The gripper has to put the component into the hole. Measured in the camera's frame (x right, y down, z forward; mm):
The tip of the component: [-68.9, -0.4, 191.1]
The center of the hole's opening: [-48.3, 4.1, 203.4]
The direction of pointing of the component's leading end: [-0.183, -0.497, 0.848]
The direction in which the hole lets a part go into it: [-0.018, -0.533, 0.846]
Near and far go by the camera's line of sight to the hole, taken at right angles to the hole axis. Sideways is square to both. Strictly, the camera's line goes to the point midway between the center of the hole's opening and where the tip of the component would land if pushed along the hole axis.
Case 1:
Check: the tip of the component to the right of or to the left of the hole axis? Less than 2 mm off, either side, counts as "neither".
left
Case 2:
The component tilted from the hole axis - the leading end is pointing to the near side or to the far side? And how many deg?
6° to the far side
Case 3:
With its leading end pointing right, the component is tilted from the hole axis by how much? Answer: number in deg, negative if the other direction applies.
-8
